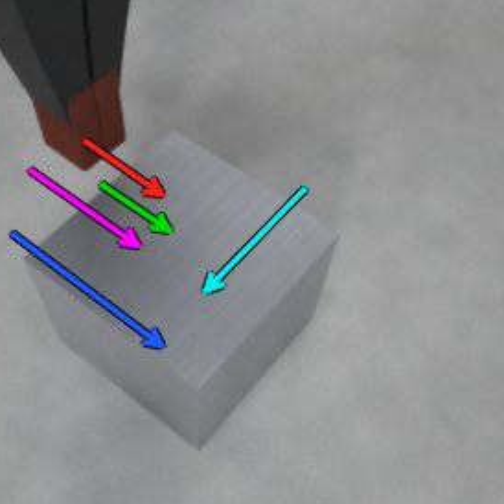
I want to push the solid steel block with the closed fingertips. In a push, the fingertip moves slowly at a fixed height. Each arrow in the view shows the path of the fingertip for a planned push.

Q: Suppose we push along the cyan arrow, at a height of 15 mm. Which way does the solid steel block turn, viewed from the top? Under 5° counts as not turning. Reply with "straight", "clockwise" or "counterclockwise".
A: straight
